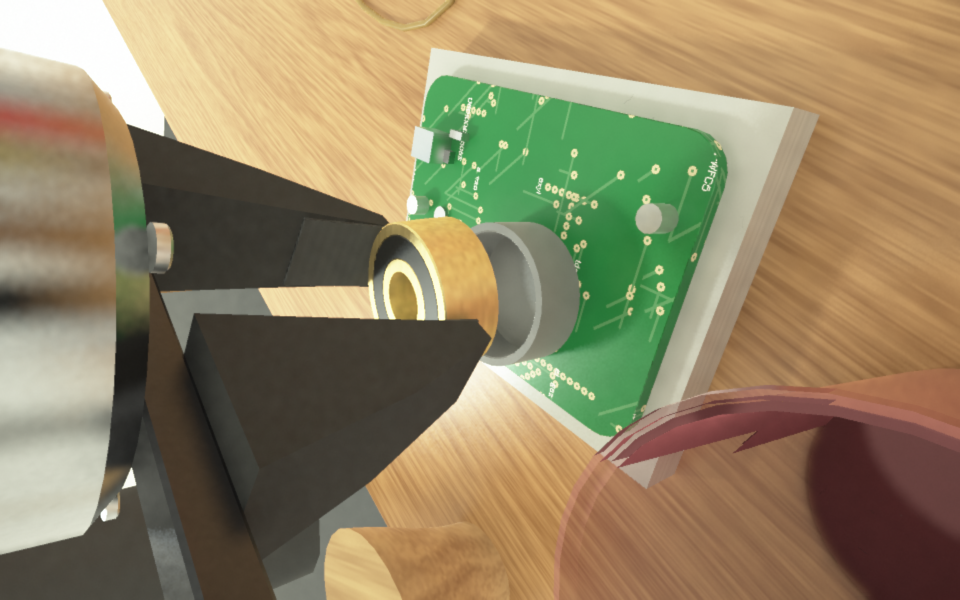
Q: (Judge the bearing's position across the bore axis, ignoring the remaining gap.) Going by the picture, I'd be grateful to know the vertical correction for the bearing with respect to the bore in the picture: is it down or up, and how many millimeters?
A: Down, 2 mm
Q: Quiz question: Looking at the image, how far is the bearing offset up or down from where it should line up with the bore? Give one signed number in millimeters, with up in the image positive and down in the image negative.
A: +2 mm
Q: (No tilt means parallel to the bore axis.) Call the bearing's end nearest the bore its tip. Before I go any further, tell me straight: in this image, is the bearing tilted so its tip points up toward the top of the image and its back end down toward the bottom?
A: Yes
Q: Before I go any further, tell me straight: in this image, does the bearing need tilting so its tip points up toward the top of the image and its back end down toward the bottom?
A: No
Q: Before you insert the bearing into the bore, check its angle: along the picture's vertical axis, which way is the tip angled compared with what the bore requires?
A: Up
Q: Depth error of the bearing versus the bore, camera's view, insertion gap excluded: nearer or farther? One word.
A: nearer
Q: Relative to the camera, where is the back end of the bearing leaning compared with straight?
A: Away from the camera
